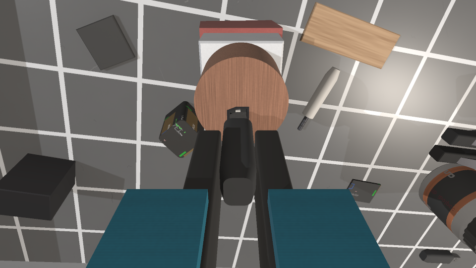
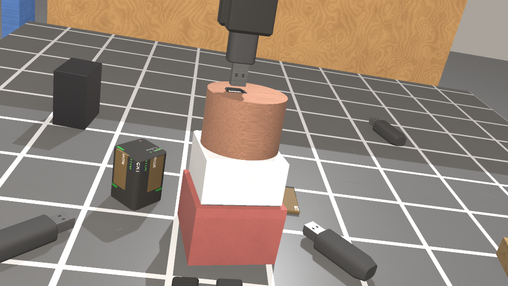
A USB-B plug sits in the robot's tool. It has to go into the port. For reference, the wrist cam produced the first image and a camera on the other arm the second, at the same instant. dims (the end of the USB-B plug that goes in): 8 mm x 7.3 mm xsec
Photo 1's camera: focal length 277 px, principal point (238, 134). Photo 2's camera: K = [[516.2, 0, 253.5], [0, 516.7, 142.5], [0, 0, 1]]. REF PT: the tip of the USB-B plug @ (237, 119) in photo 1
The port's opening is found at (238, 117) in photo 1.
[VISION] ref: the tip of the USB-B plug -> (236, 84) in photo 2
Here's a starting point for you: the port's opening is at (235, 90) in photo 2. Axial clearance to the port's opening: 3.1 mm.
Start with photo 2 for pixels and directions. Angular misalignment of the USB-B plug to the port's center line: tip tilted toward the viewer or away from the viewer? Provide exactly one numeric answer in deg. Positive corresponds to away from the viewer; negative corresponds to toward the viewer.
0

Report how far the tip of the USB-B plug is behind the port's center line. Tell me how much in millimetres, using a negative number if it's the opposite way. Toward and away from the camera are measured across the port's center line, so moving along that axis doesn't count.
+0.1

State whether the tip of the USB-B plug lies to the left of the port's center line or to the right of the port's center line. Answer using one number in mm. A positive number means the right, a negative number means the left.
+0.3
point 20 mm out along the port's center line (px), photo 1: (237, 139)
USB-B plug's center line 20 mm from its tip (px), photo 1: (237, 143)
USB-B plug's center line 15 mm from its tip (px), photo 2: (240, 55)
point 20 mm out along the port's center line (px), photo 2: (240, 51)
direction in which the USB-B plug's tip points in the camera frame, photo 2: [-0.15, 0.93, 0.33]
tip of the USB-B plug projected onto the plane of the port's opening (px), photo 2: (235, 90)
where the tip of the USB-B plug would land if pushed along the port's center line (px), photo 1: (238, 116)
